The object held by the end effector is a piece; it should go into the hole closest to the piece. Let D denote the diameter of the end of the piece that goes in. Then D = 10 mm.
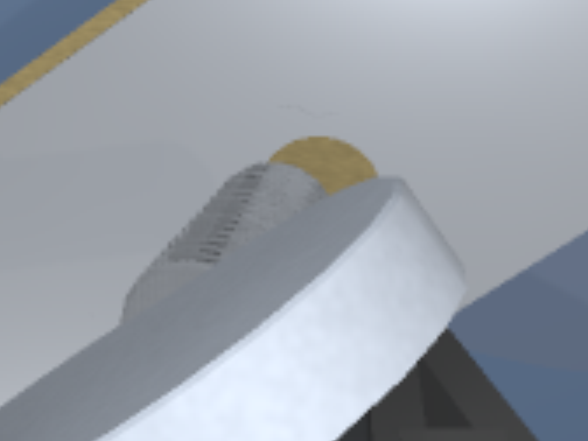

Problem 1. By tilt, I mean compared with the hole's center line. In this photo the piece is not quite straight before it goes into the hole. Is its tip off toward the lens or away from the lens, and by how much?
Toward the lens, 2°

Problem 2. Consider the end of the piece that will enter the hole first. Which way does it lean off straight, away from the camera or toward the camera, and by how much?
Toward the camera, 2°

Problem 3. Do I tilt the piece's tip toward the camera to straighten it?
No.

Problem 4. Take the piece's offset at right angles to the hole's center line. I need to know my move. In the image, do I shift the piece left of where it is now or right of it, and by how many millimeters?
Right of it, 3 mm

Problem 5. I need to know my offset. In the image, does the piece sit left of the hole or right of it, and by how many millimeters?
Left of it, 3 mm

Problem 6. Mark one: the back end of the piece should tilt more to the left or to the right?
right

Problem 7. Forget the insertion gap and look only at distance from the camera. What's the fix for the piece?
Move it away from the camera.

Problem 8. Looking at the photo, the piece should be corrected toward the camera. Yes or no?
No
